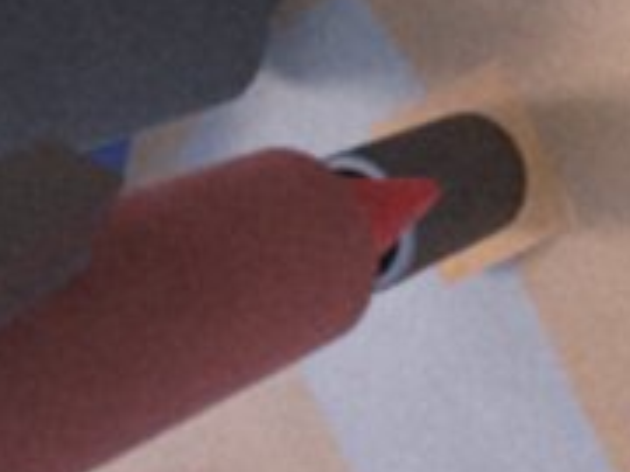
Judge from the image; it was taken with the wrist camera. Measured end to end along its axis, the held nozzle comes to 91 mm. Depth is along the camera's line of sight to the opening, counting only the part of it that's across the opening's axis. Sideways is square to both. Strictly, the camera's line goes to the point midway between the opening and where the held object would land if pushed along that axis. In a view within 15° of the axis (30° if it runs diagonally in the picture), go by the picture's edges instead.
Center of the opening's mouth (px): [350, 225]
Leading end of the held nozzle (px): [429, 189]
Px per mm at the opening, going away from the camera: 7.9
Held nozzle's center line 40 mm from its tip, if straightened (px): [98, 328]
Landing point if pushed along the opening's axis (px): [430, 189]

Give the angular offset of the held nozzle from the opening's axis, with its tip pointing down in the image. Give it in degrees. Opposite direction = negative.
0

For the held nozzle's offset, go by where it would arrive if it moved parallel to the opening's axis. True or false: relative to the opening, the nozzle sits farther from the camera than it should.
False

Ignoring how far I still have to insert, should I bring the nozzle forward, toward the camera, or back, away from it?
I should bring it back.

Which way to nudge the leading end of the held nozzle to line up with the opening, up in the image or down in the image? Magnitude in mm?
Down, 0.3 mm
